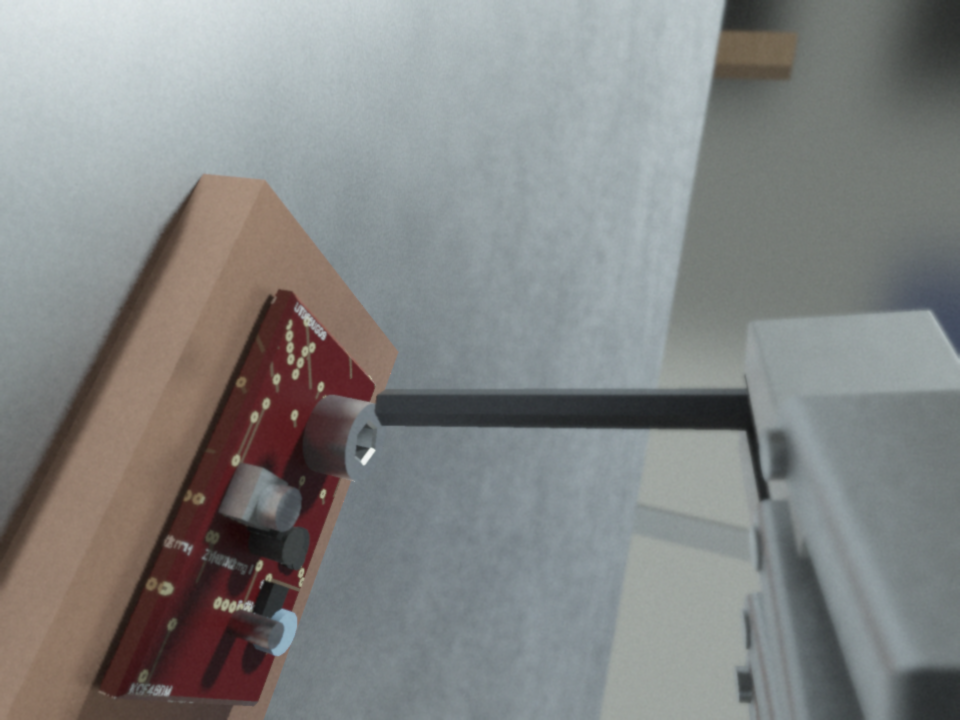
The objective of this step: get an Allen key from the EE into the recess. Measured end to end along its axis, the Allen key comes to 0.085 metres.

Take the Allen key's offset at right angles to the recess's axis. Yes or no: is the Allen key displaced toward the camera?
Yes

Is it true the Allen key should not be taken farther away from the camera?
No

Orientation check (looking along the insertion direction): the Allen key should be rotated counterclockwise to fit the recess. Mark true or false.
True

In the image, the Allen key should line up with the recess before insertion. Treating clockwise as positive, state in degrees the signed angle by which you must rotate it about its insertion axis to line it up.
-20°

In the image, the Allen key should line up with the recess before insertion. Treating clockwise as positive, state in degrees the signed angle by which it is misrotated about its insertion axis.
+20°

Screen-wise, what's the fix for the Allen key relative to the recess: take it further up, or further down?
Take it further down on the screen.

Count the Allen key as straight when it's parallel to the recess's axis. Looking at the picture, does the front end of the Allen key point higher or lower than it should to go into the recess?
lower

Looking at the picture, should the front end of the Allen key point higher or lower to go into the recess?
higher
